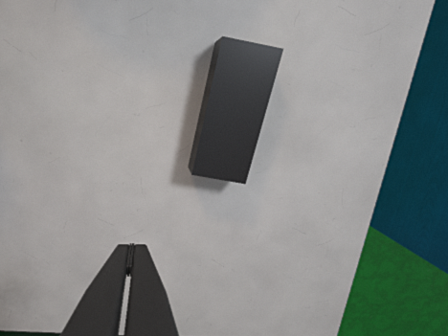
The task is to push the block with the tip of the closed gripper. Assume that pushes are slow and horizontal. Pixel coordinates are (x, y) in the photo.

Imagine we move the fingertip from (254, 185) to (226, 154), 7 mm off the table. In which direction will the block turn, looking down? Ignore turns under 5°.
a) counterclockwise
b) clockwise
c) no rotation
b
